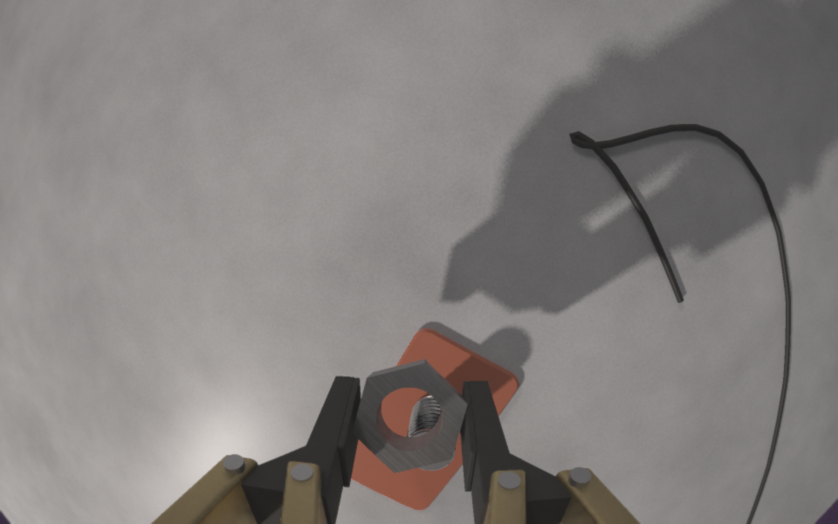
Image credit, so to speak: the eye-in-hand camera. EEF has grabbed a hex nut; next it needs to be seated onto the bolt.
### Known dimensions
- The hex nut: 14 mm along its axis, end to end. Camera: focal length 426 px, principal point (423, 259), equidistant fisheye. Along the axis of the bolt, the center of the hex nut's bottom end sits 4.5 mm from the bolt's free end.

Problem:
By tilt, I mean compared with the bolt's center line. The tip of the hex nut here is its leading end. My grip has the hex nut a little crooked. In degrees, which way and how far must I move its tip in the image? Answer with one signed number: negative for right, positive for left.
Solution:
-2°

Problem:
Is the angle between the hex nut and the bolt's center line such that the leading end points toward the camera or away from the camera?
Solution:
Away

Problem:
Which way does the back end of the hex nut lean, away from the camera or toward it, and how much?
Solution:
Toward the camera, 18 degrees.

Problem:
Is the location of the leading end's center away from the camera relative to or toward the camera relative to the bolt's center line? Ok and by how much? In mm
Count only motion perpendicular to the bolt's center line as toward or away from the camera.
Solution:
Toward, 16.3 mm

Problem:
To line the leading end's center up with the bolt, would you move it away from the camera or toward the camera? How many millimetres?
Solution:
Away, 16.3 mm
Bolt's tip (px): (429, 451)
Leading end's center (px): (410, 409)
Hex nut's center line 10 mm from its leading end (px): (409, 416)
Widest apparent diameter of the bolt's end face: 48 px
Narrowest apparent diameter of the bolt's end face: 38 px
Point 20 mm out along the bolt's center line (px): (424, 492)
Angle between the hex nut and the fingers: 30 deg
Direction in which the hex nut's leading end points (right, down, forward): [0.00, 0.15, 0.99]
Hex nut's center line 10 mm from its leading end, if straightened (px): (406, 427)
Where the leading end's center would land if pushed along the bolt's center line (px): (412, 401)
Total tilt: 18 deg
